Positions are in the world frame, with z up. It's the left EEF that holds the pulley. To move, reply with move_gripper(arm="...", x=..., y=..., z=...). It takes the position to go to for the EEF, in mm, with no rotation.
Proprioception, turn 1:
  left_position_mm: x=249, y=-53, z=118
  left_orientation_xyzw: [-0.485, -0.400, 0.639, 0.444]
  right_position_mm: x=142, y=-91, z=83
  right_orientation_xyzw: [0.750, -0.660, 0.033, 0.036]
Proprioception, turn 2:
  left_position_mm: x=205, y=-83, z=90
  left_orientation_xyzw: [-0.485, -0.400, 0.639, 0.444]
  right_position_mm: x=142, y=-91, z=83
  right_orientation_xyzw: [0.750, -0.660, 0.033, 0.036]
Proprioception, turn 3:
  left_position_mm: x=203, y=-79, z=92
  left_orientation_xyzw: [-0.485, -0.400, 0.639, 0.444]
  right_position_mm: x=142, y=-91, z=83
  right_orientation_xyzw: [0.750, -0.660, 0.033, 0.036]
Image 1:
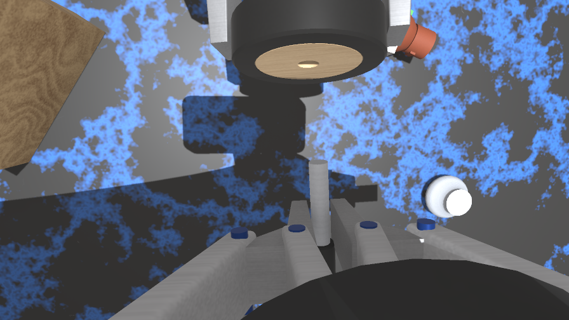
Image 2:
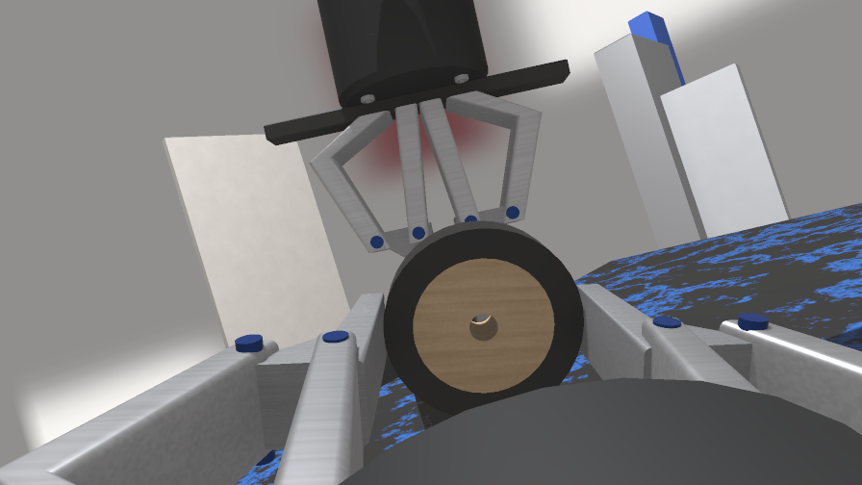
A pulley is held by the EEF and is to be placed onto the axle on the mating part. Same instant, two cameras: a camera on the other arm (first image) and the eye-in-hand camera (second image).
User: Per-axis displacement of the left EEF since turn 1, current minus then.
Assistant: x=-46, y=-26, z=-26
